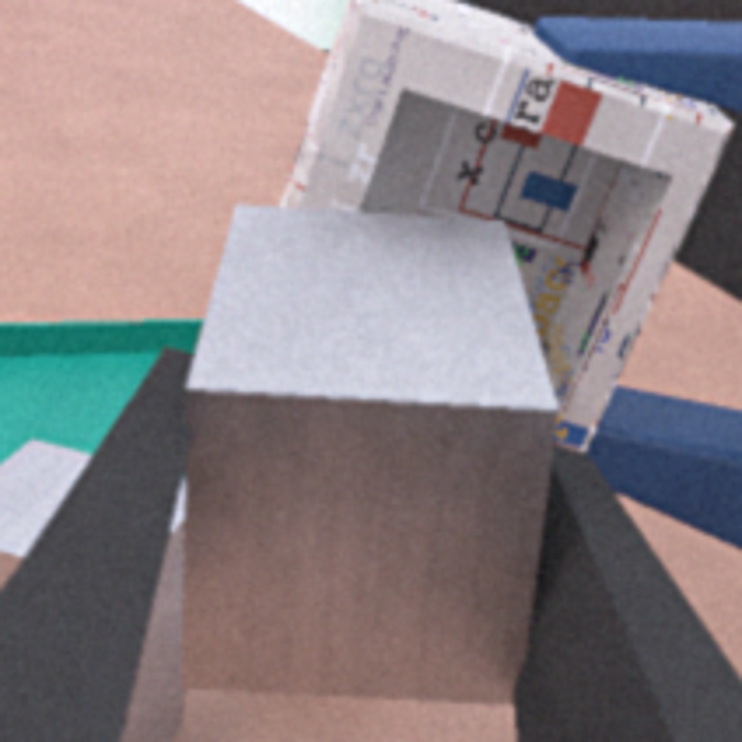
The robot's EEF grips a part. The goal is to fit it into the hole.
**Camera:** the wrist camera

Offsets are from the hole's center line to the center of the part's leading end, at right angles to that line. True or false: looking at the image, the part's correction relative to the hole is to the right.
True

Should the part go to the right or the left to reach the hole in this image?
The right

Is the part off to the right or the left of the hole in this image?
The left

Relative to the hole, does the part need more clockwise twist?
Yes.

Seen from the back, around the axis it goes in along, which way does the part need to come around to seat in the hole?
Clockwise

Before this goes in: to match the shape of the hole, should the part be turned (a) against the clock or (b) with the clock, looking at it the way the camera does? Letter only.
b

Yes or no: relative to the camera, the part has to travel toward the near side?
Yes

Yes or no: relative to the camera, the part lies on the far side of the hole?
Yes

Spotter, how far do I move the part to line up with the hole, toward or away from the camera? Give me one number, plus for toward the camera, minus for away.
+3.6 mm

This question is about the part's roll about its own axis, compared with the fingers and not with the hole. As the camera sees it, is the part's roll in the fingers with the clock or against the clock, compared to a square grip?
against the clock

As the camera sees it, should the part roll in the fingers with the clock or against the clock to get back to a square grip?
with the clock

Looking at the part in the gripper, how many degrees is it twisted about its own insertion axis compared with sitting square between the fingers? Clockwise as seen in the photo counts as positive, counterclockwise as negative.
-12.2°
